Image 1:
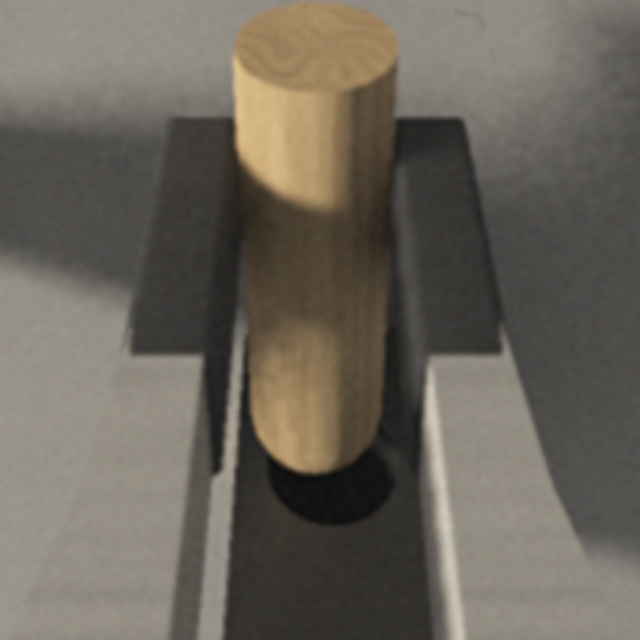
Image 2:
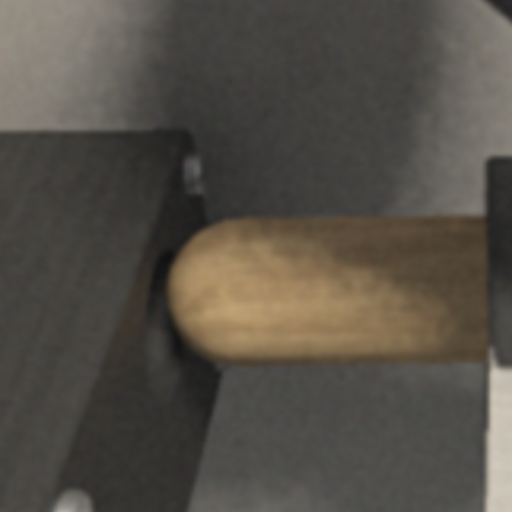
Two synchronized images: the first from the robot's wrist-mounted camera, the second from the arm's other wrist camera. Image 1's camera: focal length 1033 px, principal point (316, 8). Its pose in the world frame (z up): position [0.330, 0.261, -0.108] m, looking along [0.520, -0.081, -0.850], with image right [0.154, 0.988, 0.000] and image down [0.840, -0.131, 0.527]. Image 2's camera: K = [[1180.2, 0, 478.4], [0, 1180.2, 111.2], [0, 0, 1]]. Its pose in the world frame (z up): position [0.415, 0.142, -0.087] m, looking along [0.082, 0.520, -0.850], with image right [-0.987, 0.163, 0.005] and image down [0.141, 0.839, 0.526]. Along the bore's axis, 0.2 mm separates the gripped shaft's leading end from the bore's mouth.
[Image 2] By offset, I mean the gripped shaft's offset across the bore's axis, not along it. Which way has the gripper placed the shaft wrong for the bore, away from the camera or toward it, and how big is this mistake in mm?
Away from the camera, 1.1 mm.
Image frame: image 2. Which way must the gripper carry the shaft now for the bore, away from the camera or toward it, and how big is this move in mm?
Toward the camera, 1.1 mm.
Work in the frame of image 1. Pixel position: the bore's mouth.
(332, 463)
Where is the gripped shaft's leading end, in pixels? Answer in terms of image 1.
(316, 442)
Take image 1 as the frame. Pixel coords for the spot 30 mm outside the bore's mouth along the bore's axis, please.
(334, 331)
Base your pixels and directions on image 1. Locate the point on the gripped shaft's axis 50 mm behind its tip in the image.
(316, 202)
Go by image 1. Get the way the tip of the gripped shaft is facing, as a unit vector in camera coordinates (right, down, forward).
[0.00, 0.86, 0.52]
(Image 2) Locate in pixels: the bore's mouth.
(166, 325)
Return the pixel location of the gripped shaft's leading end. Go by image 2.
(170, 293)
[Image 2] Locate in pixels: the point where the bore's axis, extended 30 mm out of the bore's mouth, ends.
(389, 323)
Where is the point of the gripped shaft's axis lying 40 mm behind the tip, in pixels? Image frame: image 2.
(465, 288)
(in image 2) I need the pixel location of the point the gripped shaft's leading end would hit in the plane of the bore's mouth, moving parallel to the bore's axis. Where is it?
(169, 293)
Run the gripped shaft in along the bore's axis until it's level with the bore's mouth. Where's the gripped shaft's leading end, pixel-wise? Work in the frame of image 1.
(316, 442)
